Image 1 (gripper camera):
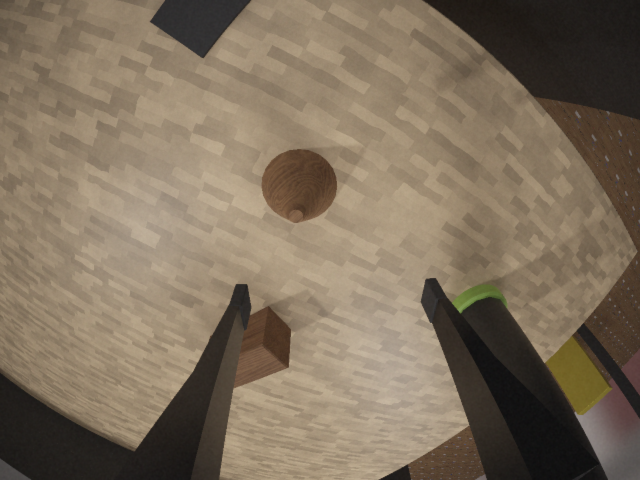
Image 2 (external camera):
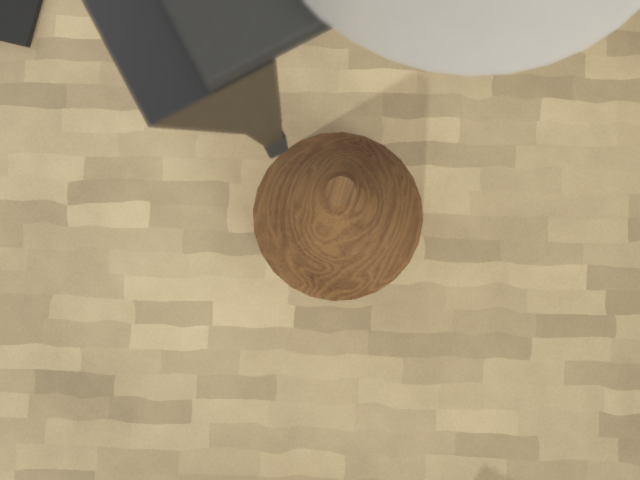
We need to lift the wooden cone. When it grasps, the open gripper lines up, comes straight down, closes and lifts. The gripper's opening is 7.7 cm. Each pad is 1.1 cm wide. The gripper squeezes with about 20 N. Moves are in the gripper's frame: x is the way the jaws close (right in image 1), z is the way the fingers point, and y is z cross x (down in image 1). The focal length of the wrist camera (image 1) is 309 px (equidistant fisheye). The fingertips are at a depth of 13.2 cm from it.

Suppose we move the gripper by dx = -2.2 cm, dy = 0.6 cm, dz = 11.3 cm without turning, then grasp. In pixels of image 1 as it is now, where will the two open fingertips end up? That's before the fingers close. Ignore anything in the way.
(247, 212) and (347, 209)

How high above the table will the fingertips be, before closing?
7.0 cm

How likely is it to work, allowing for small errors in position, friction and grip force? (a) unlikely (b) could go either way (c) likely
c

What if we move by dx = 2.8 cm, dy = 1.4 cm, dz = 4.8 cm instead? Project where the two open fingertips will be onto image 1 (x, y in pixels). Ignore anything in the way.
(313, 263) and (437, 259)

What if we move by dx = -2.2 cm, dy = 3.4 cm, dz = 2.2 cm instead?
(226, 318) and (362, 317)
